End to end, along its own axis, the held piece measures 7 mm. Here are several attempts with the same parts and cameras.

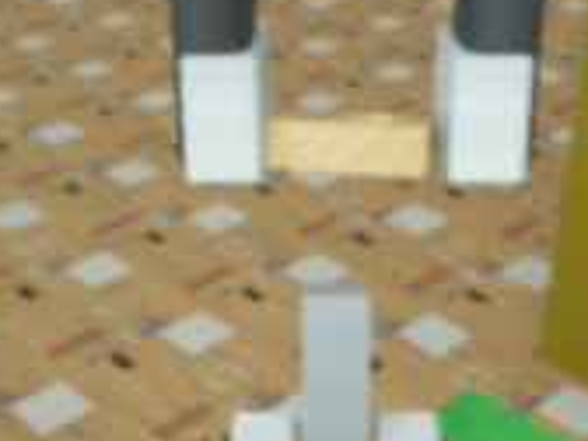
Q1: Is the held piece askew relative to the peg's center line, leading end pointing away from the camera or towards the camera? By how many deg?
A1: Away, 1°
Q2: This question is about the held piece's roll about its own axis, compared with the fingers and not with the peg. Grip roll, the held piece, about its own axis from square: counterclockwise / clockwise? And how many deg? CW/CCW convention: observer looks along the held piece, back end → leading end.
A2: Clockwise, 8°
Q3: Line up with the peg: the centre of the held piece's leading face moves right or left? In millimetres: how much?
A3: Left, 2.6 mm

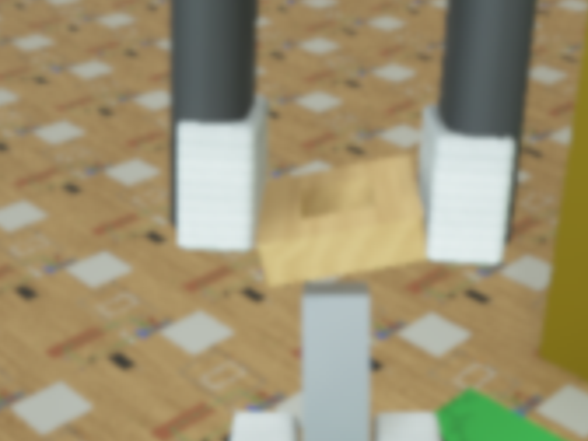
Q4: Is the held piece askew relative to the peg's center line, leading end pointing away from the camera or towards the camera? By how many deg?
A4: Away, 16°
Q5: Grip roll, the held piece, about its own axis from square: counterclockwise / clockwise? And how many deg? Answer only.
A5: Counterclockwise, 2°
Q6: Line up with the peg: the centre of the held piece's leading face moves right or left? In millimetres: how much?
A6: Left, 1.5 mm

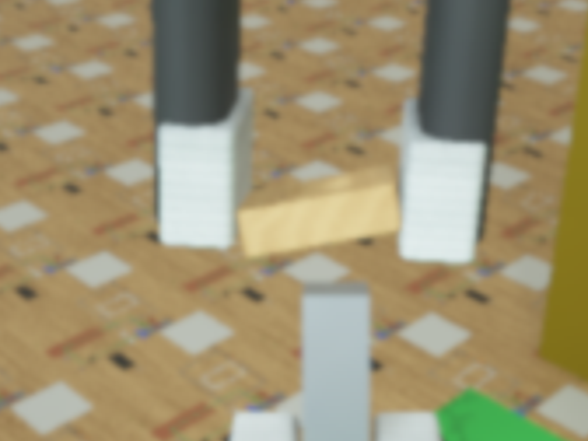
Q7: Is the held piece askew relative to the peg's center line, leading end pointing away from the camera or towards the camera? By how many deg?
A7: 0°
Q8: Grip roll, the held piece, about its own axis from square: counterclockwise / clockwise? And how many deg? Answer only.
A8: Counterclockwise, 1°
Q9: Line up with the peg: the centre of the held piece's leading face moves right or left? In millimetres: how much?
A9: Right, 1.5 mm

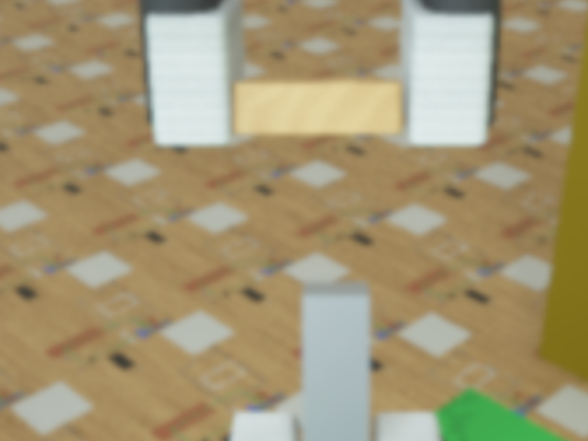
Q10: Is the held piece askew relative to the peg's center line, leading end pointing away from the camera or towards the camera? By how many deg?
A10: 0°
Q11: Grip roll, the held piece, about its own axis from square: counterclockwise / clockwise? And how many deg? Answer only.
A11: Clockwise, 3°
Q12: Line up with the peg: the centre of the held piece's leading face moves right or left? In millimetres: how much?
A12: Right, 2.0 mm

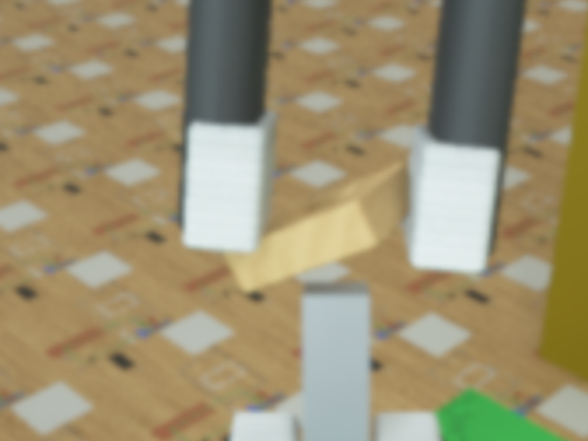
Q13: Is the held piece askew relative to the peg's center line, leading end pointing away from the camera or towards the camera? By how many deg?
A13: Towards, 1°
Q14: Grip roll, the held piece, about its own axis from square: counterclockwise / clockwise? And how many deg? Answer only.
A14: Clockwise, 23°
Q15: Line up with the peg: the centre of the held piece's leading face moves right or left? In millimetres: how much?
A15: 0.0 mm

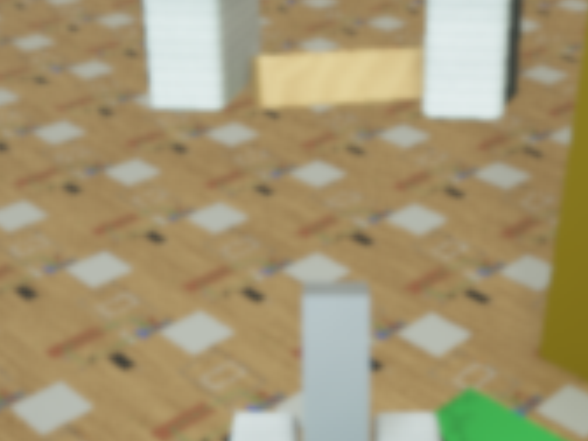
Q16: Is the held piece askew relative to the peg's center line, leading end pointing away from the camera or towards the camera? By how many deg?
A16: 0°
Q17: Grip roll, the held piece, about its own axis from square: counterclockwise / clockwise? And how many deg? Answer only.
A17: Counterclockwise, 16°
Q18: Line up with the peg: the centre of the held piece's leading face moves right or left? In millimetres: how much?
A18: 0.0 mm

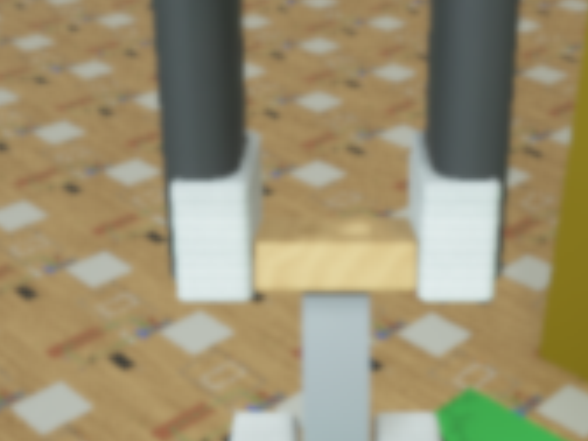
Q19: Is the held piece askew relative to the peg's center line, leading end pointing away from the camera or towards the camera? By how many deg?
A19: 0°
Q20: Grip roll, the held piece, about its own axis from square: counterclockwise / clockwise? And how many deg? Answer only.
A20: 0°
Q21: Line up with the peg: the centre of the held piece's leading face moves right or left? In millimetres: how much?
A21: 0.0 mm

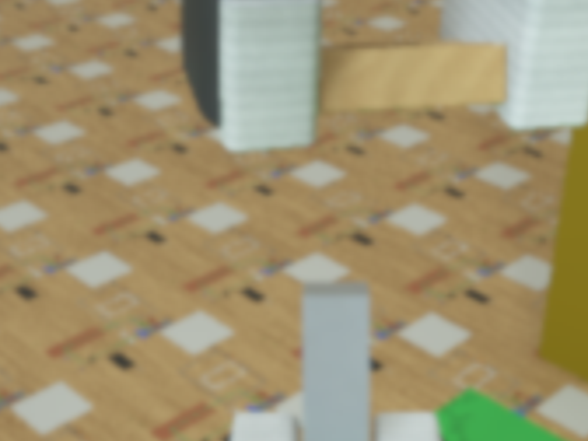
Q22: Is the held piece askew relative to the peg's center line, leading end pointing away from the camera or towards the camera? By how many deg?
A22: Away, 2°
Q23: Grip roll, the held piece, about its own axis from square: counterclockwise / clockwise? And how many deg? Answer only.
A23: 0°
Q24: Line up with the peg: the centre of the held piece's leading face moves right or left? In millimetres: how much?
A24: Left, 6.4 mm
